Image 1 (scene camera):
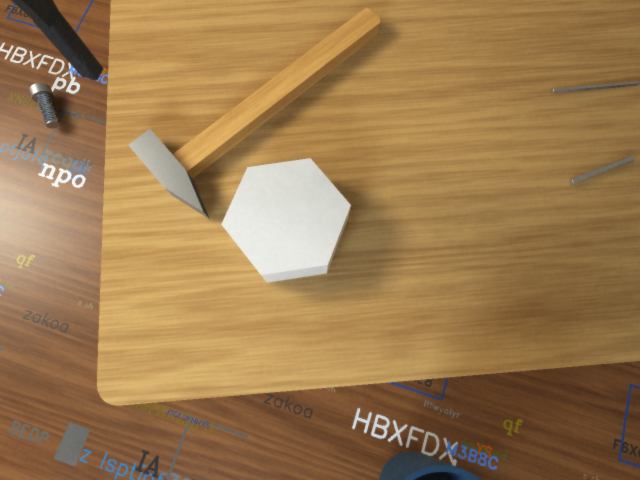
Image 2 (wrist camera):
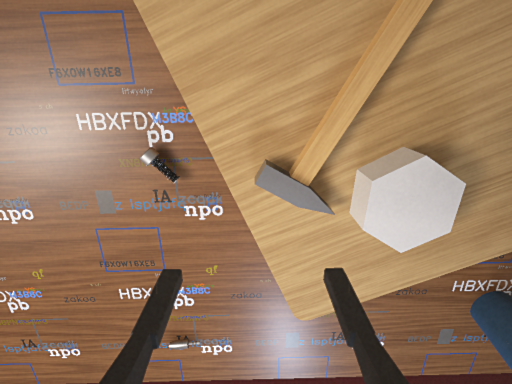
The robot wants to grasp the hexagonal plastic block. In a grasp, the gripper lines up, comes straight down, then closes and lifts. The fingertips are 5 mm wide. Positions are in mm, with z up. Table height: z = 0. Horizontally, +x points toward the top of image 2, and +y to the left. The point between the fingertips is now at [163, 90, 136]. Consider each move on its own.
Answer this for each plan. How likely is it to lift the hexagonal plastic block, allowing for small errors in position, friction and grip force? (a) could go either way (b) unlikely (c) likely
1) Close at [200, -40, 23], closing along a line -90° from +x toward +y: b
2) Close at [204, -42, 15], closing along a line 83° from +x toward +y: b
